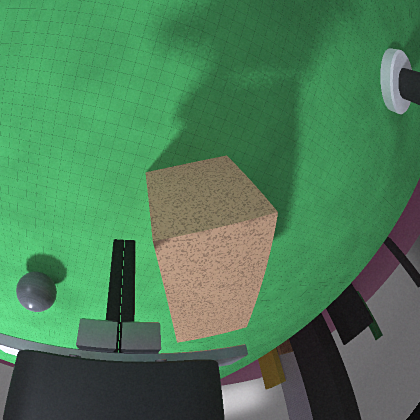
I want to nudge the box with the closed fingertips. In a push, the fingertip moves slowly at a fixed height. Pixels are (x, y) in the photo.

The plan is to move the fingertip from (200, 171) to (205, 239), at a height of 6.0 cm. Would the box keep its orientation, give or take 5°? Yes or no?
Yes
